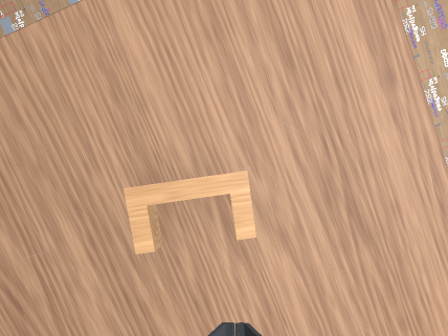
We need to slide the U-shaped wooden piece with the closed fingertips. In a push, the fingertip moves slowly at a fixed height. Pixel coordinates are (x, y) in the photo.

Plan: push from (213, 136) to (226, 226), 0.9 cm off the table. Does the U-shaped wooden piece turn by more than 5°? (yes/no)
yes
